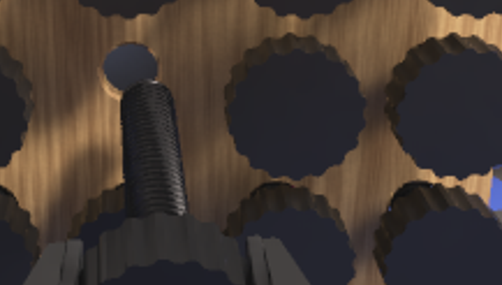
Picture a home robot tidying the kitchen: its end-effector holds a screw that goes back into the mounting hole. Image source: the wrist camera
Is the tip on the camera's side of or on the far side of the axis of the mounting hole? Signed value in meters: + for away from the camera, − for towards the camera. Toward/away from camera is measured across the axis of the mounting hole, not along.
0.0013

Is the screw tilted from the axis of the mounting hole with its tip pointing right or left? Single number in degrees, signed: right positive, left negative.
-4

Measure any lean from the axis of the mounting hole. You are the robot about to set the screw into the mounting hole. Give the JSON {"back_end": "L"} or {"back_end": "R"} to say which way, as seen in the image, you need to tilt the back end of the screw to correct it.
{"back_end": "L"}

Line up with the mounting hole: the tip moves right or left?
left

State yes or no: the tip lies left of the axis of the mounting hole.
no

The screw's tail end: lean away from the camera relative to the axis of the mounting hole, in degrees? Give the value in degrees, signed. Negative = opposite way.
11

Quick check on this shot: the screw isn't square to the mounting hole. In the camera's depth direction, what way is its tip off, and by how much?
Toward the camera, 11°

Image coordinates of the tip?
(147, 101)

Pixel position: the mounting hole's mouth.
(130, 72)

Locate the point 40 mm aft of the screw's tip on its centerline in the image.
(159, 241)

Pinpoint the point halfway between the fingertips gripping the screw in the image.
(164, 256)

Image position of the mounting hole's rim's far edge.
(129, 99)

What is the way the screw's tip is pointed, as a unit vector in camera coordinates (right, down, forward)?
[-0.07, -0.52, 0.85]

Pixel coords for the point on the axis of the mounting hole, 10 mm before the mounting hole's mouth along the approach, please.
(129, 89)

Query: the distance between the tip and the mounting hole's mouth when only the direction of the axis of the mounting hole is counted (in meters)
0.0126 m

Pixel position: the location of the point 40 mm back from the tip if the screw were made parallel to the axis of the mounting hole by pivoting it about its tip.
(145, 194)

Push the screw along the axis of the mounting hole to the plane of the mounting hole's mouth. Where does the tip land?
(147, 79)

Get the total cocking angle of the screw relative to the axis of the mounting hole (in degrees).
12 deg
